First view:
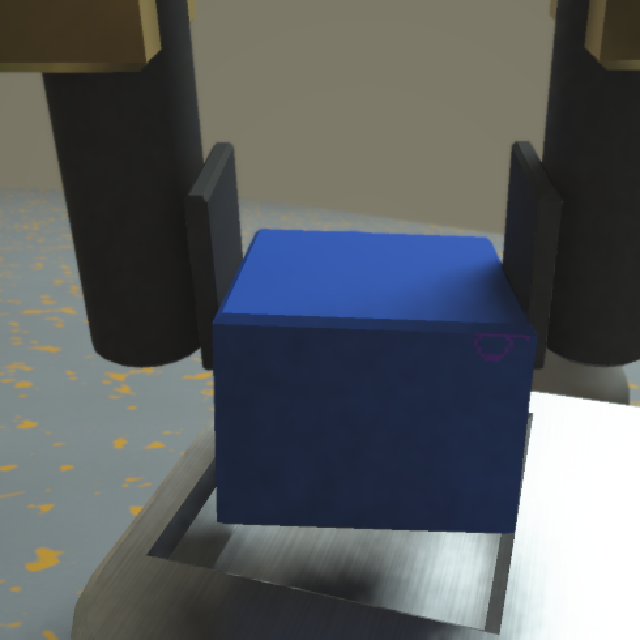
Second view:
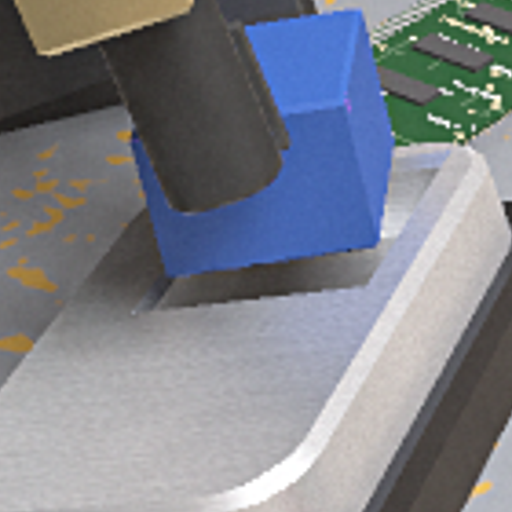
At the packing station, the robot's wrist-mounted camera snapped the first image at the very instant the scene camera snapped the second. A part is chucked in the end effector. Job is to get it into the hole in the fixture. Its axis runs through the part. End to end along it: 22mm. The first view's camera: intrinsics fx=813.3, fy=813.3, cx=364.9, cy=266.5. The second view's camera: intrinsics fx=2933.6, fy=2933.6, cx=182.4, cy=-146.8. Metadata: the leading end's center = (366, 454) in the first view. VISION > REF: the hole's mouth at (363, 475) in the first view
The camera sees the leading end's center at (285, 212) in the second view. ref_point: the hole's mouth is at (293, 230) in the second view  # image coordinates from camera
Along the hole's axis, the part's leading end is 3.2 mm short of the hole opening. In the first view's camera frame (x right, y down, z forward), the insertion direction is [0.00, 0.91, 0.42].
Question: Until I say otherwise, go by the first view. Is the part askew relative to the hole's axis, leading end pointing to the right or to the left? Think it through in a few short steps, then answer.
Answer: Leading end at (366, 454)
20 mm back along its center line: (373, 290)
If it were straight, that would be at (367, 298)
The difference has a component of 6.4 px to the right
At about 9.5 px/mm, that's 6.4 / 9.5 = 0.7 mm
Its back end leans asin(0.7 / 20) = 2° that way, so its leading end points to the left
Answer: Left

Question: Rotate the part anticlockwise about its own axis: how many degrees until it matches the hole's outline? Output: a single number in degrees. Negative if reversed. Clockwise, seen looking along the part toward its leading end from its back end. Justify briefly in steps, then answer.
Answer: Across its leading end, its midline runs from (246, 449) to (486, 458)
Matched to the hole, that would run from (254, 433) to (486, 475)
So it's rolled about 15° anticlockwise
Answer: -15

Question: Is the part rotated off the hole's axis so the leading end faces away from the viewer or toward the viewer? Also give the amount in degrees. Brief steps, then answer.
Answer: Leading end at (366, 454)
20 mm back along its center line: (373, 290)
If it were straight, that would be at (367, 298)
The difference has a component of 9.8 px away from the viewer
At about 4.32 px/mm, that's 9.8 / 4.32 = 2.3 mm
Its back end leans asin(2.3 / 20) = 7° that way, so its leading end points toward the viewer
Answer: 7° toward
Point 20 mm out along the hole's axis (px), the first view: (363, 325)
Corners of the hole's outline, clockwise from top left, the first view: (280, 379), (520, 417), (485, 618), (166, 547)
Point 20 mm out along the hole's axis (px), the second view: (244, 104)
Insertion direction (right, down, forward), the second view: [0.34, 0.90, 0.28]
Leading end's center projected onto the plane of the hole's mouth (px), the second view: (292, 232)
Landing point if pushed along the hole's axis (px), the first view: (366, 476)

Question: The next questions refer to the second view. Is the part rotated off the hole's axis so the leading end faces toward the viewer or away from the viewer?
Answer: Away

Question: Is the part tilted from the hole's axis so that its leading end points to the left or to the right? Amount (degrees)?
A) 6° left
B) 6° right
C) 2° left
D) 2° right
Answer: A

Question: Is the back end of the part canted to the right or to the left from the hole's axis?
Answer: Right
